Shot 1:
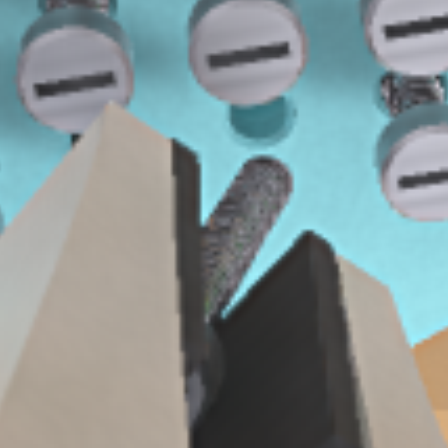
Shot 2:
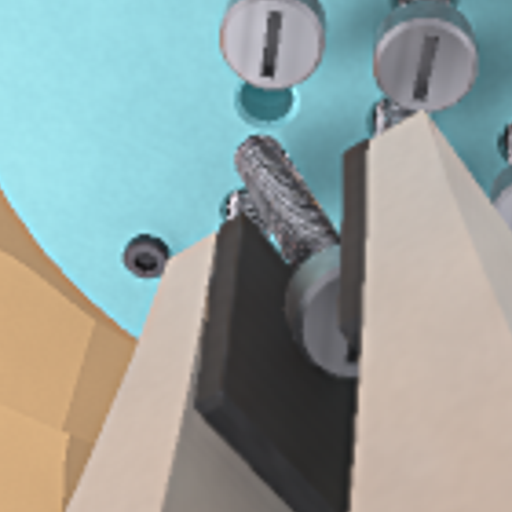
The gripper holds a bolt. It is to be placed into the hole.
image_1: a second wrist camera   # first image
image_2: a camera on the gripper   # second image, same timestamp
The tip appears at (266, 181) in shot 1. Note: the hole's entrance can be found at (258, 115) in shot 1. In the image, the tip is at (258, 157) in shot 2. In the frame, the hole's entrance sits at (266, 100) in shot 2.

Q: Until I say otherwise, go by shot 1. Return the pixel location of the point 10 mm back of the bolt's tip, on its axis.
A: (233, 234)

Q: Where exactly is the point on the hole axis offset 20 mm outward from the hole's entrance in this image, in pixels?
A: (281, 272)

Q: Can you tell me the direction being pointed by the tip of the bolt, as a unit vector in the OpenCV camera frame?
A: [0.26, -0.45, 0.86]

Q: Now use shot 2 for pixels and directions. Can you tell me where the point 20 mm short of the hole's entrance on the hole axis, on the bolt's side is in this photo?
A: (244, 236)

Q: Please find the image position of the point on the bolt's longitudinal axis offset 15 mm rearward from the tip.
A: (299, 224)

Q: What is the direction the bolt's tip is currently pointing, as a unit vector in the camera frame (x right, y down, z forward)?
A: [-0.25, -0.43, 0.87]

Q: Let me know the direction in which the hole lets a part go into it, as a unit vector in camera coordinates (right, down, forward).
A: [0.03, -0.63, 0.78]

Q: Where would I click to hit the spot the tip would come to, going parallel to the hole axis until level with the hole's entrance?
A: (267, 99)

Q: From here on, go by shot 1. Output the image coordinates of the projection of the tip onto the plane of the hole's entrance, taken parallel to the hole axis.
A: (257, 114)

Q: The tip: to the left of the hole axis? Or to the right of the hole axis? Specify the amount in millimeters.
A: 0.1 mm left

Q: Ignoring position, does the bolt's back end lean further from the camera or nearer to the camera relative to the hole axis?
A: Nearer

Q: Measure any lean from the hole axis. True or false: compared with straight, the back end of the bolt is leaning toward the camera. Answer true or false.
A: true
